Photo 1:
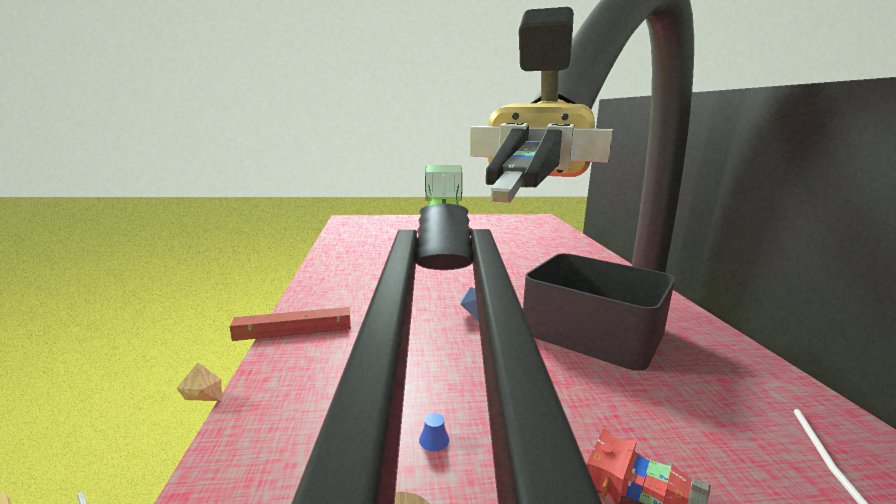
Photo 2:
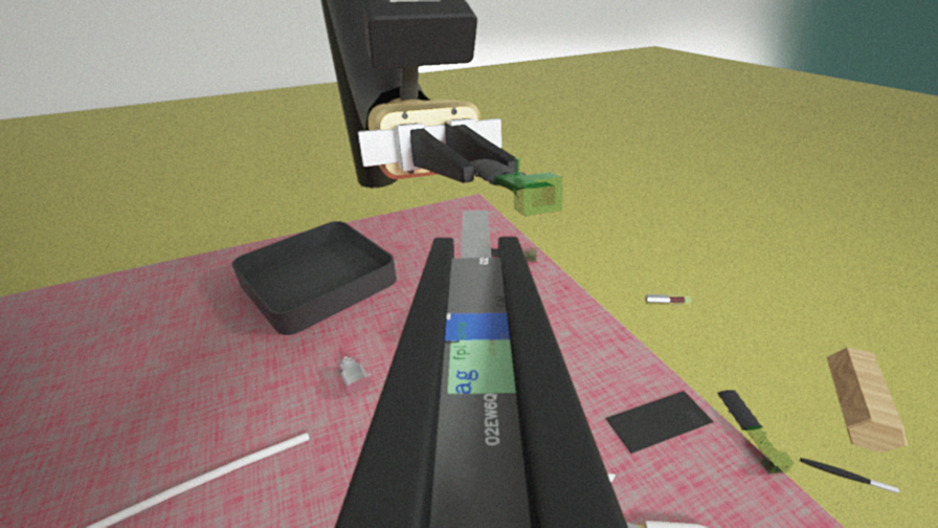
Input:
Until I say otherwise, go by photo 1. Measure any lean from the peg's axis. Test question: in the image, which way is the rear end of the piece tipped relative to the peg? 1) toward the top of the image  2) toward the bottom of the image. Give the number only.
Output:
2

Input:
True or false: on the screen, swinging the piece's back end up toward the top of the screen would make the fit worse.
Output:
False

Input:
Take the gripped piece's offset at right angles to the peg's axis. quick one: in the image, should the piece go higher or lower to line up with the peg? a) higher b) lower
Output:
b

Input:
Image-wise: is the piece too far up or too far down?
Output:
Too far up

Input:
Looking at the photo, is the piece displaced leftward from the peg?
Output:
Yes

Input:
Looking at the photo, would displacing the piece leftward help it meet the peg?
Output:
No

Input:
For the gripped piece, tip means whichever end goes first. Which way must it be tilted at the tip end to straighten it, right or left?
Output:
right

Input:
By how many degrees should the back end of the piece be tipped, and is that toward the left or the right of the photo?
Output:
18°, toward the left.
